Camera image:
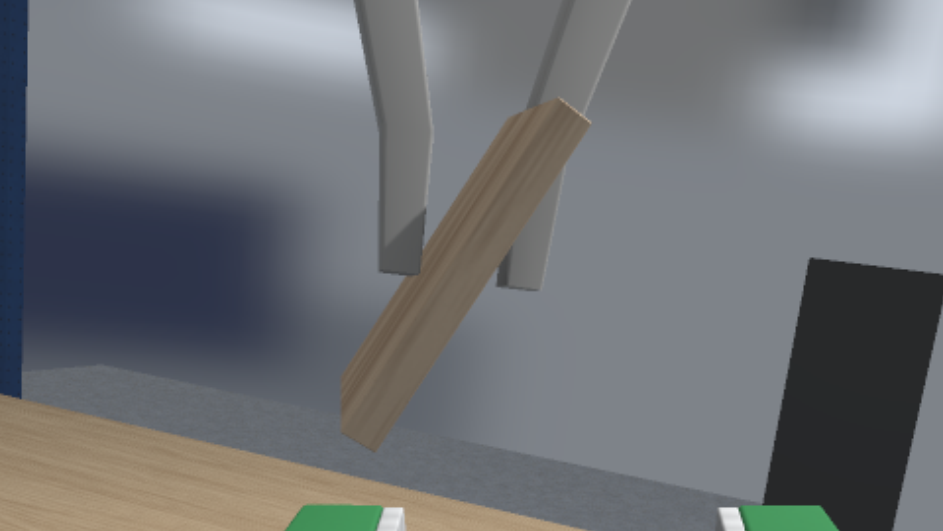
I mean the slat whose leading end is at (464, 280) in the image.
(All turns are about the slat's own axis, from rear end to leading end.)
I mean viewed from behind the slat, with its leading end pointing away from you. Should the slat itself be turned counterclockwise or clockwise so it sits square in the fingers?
clockwise
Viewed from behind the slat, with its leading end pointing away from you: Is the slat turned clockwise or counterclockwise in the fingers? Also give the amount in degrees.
27° counterclockwise
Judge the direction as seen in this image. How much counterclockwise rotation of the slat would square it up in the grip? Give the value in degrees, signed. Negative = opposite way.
27
